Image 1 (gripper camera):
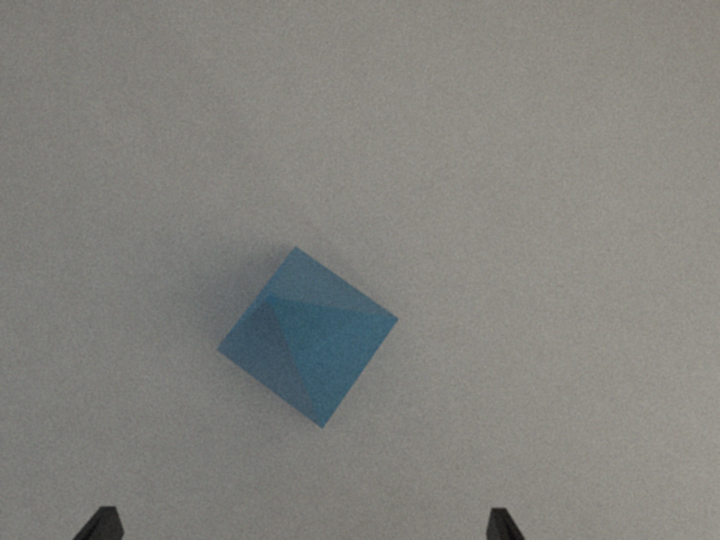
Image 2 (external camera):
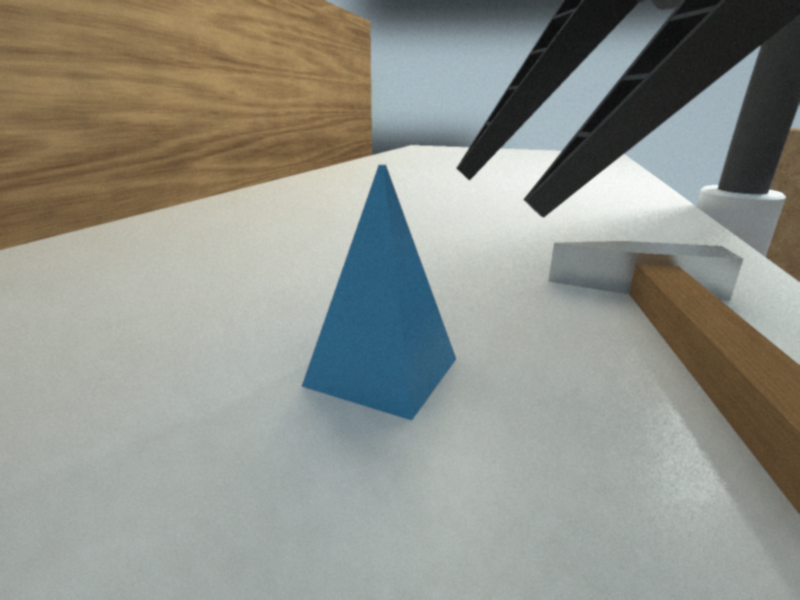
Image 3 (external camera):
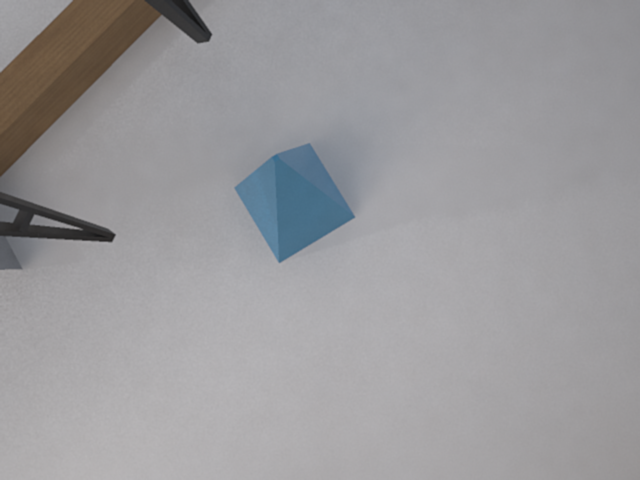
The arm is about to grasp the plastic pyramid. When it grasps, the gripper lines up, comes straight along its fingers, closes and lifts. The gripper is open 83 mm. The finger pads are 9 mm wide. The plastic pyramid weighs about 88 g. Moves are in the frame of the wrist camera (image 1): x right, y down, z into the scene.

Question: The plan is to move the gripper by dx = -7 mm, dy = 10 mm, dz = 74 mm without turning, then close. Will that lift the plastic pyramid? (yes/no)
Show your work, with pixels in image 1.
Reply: Open fingertips: (198, 445) and (417, 446)
Their height above the table: 9 mm
Way in: clear.
Between the pads: nothing. They close 7 mm short of it.
Answer: no

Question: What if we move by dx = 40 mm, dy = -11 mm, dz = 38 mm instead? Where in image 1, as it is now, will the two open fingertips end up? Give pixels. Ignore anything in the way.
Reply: (313, 420) and (585, 422)

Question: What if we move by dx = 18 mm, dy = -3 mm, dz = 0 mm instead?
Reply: (200, 507) and (567, 509)

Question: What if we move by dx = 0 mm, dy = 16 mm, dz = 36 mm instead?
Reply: (180, 509) and (455, 510)

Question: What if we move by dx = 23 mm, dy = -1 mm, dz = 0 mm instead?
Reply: (224, 514) and (591, 515)

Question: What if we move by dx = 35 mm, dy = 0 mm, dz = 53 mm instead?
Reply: (304, 438) and (551, 439)

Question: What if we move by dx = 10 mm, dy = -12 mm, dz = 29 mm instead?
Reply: (207, 423) and (498, 425)

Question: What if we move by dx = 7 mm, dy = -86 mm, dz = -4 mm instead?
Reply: (143, 131) and (525, 137)

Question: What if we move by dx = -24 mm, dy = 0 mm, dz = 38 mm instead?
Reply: (103, 454) and (376, 455)
